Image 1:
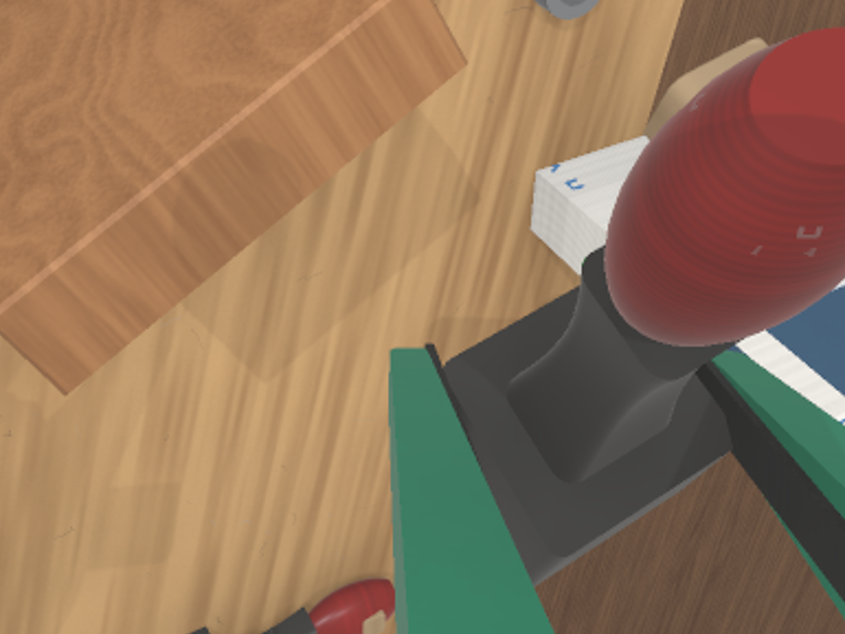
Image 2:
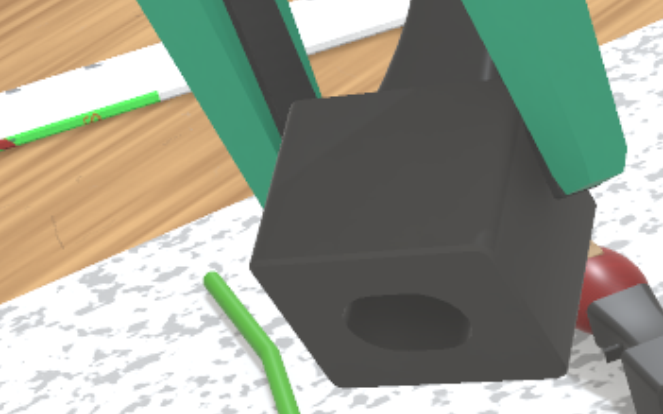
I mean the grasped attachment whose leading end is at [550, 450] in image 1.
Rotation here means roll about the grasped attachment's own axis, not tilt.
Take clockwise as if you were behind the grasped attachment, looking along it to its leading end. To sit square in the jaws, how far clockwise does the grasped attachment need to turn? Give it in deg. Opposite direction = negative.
27.6
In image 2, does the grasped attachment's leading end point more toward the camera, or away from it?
toward
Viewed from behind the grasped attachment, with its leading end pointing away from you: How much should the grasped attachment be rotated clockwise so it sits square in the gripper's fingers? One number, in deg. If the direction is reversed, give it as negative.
27.6
